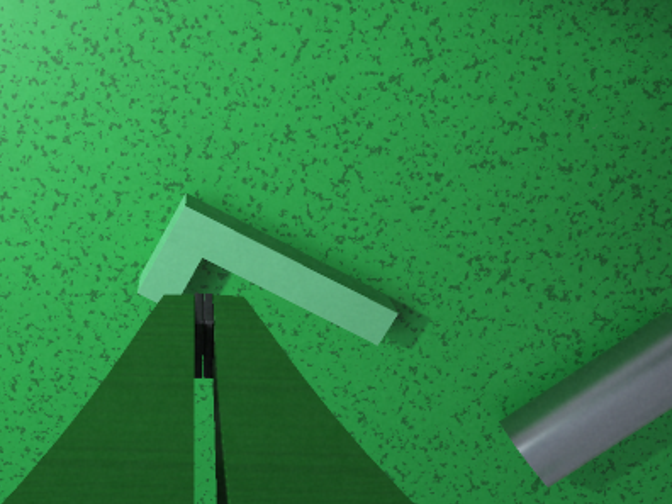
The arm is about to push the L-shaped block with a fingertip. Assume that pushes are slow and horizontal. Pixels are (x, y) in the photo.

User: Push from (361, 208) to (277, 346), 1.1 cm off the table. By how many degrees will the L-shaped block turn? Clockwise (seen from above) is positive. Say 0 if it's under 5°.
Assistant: 47
